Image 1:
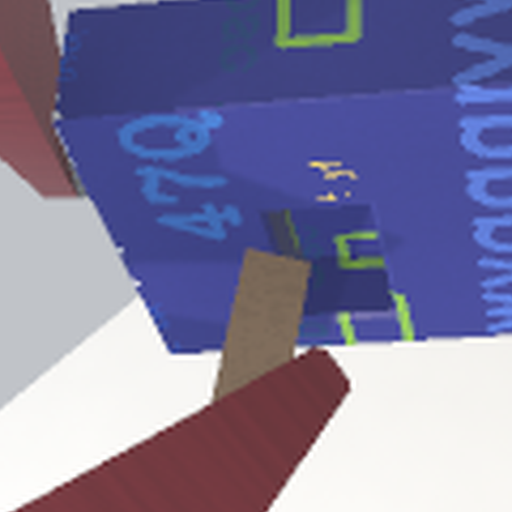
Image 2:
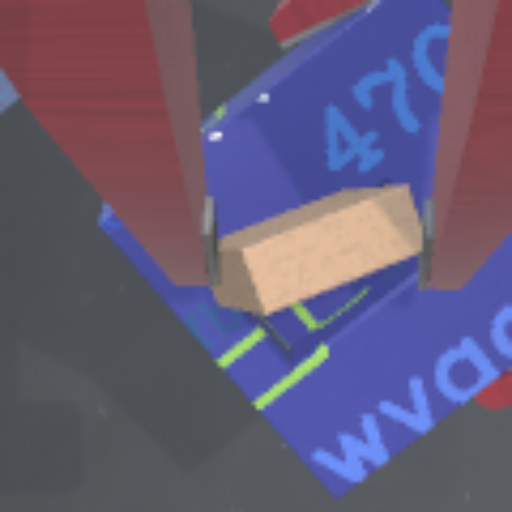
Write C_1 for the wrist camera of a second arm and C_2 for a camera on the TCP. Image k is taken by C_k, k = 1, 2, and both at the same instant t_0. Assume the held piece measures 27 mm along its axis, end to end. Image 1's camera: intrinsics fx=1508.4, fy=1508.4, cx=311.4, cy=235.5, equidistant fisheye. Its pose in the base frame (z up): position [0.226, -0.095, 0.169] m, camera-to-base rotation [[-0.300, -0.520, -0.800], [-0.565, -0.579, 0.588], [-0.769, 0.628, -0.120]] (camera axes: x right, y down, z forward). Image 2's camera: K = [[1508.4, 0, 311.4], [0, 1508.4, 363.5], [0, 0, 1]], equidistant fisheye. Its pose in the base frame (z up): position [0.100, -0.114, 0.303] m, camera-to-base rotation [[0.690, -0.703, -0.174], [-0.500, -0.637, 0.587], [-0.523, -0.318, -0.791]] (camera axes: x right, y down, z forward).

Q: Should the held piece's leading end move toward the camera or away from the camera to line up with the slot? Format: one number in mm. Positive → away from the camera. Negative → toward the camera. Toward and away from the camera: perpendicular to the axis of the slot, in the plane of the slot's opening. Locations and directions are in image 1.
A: -4.8
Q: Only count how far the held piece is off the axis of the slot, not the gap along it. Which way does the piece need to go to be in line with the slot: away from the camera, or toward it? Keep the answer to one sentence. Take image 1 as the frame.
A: It needs to go toward the camera.
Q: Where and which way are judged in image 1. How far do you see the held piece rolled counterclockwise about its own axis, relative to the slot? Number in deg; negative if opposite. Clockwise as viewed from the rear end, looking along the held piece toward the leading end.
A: -20
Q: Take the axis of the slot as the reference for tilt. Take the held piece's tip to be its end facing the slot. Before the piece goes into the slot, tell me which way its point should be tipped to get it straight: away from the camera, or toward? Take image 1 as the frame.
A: Toward
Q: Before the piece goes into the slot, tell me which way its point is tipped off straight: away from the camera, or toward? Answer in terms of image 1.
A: Away
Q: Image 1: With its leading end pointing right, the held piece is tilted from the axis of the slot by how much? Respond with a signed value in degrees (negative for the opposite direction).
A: +6
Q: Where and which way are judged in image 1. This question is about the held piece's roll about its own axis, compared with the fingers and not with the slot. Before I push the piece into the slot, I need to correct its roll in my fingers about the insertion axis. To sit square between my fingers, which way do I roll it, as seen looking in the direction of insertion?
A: Clockwise
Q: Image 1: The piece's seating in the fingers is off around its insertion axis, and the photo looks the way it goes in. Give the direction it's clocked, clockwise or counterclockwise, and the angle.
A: counterclockwise, 21°
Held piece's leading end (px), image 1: (263, 314)
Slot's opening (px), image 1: (334, 267)
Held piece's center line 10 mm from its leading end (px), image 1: (251, 372)
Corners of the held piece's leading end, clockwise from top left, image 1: (246, 246), (311, 261), (279, 376), (219, 362)
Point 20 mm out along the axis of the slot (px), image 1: (331, 415)
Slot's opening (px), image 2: (339, 277)
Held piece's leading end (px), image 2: (280, 247)
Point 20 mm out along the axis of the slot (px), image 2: (355, 319)
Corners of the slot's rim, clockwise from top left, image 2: (237, 301), (386, 184), (441, 254), (294, 368)
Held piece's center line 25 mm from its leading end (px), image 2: (334, 248)
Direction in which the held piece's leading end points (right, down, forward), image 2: [-0.27, -0.08, 0.96]
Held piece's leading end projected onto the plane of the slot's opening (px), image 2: (278, 239)
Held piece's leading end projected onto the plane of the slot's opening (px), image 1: (265, 284)
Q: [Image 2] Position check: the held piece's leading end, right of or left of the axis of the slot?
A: Left
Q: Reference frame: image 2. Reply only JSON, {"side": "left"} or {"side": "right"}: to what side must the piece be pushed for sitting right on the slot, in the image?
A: {"side": "right"}
